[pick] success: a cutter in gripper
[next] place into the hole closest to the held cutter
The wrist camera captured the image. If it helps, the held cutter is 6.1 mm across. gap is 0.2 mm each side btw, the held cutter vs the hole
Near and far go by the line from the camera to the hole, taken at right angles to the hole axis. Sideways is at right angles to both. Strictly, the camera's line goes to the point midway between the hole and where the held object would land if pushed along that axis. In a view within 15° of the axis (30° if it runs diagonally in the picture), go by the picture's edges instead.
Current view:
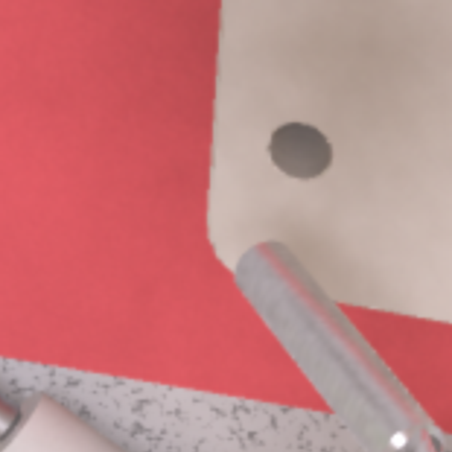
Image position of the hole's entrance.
[299, 152]

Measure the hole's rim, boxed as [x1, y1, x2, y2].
[268, 123, 330, 180]

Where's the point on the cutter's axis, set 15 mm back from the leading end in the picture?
[333, 354]

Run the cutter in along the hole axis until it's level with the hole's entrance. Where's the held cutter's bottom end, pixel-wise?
[299, 152]

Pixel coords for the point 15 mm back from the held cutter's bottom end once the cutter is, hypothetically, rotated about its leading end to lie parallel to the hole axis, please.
[231, 355]

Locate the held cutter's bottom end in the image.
[261, 265]

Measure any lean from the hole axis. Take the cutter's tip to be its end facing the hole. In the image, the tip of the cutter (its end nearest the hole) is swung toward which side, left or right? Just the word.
left

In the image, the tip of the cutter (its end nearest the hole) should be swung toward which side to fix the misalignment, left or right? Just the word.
right
